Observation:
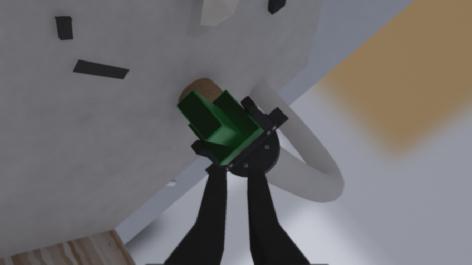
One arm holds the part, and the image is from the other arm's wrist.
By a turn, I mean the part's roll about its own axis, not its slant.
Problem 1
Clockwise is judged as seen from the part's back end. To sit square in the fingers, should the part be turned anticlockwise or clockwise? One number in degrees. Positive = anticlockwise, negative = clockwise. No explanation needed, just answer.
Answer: 0
